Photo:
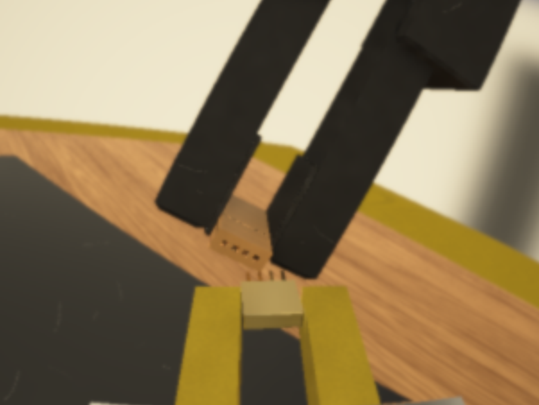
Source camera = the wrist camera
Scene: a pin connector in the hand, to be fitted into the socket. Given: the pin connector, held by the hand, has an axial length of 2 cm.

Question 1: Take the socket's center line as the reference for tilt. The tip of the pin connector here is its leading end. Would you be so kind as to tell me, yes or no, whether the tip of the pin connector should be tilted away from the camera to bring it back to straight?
No

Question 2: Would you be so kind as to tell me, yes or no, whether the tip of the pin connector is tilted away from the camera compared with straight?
Yes

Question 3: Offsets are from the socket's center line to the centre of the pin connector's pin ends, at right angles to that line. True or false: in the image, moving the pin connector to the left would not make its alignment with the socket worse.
True

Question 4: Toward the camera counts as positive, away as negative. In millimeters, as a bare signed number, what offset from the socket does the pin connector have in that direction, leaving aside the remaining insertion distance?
-5.7

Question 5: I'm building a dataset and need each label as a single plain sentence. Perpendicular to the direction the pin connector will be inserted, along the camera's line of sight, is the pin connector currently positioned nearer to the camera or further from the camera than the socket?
It is positioned further from the camera.

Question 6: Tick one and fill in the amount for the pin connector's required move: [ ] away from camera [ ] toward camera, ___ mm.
Toward camera, 5.7 mm

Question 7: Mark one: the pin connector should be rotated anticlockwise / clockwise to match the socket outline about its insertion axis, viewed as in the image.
clockwise
